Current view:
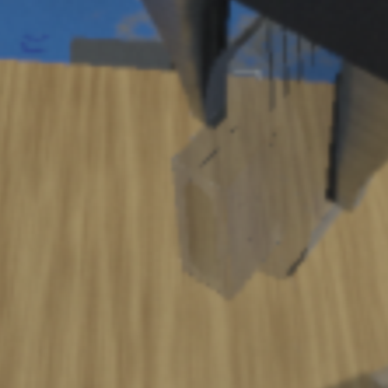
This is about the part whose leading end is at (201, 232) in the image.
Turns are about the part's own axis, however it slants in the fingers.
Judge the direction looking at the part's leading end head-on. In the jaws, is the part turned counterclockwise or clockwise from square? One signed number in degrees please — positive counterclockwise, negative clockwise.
5
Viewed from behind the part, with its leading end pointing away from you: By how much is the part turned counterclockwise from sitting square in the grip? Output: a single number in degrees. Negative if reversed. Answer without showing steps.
-5
